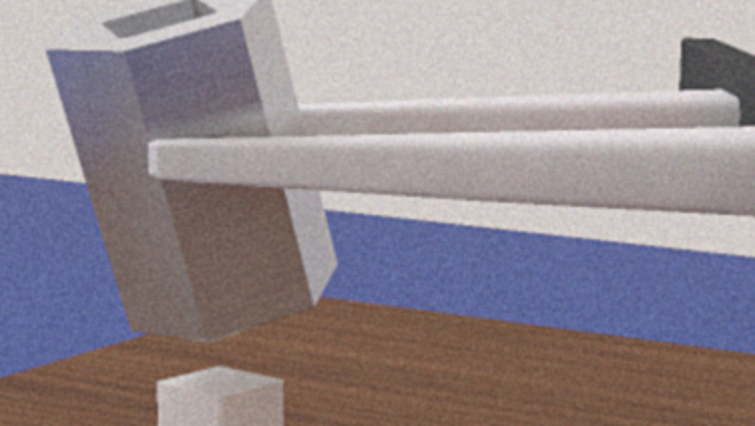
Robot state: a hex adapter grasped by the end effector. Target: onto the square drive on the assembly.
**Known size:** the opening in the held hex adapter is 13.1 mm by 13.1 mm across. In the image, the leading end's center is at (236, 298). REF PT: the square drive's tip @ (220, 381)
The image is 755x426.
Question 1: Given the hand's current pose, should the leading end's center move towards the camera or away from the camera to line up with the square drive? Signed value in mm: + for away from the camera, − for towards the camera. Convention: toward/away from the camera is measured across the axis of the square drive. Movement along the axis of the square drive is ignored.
-2.8
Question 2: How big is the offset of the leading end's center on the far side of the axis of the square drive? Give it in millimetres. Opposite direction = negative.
2.8
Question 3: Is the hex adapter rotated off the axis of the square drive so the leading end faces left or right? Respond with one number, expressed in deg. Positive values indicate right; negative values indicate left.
13
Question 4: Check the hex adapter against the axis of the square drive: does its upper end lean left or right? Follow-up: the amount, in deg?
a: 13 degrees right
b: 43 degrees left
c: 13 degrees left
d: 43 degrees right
c
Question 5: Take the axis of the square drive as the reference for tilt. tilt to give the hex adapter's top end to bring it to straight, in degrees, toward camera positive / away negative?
-8°
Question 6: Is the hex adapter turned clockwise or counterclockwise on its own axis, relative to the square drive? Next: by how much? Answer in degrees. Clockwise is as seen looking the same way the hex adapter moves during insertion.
32 degrees clockwise
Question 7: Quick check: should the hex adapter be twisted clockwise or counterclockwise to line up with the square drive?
counterclockwise
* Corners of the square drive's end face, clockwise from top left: (154, 382), (219, 366), (285, 380), (221, 397)
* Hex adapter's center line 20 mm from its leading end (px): (198, 161)
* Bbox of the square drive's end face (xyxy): [154, 366, 285, 397]
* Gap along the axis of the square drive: 11.1 mm
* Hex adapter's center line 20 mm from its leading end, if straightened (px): (232, 153)
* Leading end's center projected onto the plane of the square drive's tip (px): (238, 376)
